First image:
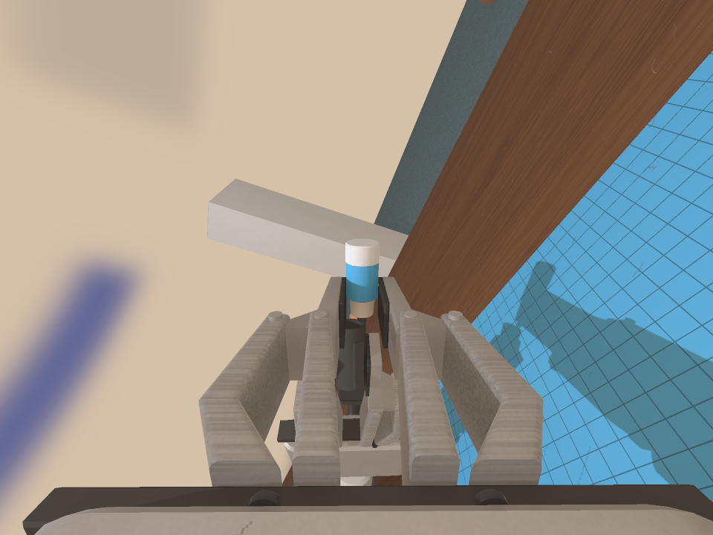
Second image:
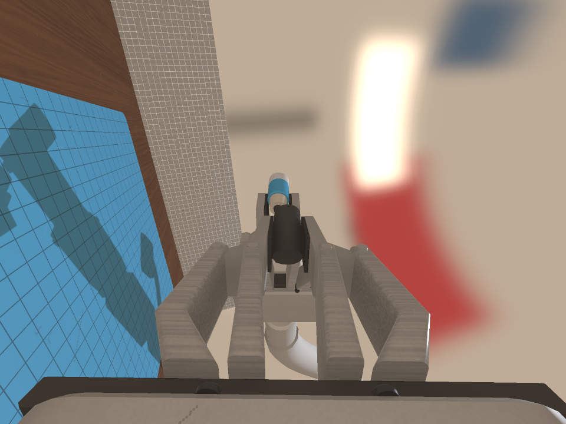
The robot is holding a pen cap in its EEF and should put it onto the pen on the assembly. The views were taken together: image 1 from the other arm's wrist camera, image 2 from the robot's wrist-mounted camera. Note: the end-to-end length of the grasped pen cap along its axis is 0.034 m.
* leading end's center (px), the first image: [349, 323]
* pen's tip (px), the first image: [361, 323]
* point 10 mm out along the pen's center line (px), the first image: [361, 339]
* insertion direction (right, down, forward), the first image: [0.00, -0.95, -0.32]
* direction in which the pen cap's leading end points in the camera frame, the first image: [-0.01, -0.99, -0.15]
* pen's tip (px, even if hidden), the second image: [277, 214]
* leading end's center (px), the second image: [287, 212]
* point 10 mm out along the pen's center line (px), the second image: [277, 223]
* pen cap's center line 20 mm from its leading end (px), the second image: [287, 237]
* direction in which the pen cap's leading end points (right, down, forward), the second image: [0.01, -0.75, 0.66]
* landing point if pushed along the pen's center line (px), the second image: [287, 211]
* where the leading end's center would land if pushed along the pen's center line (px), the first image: [349, 321]

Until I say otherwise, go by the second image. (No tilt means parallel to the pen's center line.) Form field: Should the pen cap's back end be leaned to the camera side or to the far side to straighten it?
The back end should be leaned 10° to the camera side.

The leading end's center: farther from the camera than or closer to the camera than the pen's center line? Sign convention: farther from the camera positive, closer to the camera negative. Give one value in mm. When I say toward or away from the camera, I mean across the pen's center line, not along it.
-2.4
